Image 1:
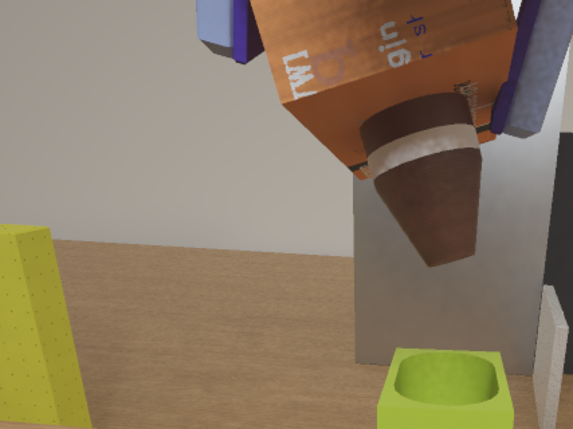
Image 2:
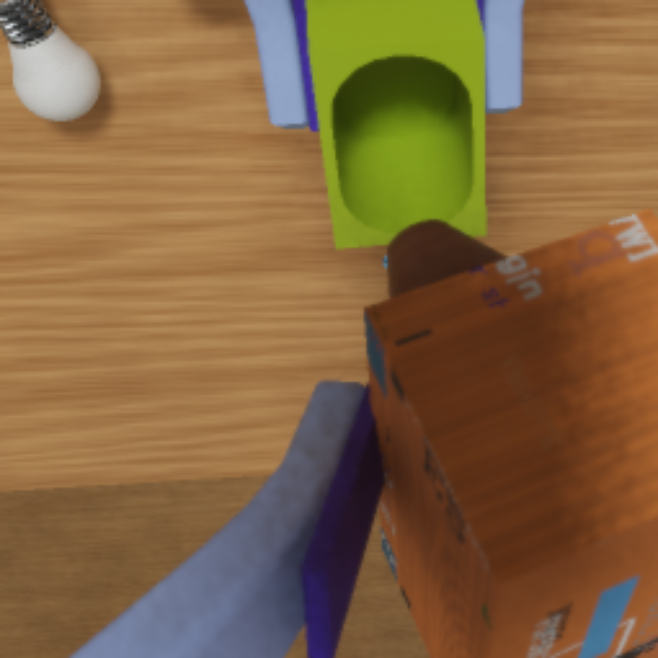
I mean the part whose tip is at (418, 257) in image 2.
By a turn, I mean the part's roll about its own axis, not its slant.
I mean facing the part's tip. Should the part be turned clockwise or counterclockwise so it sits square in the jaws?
clockwise

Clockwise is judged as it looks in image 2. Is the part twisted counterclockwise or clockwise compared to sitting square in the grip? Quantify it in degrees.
clockwise, 5.0°
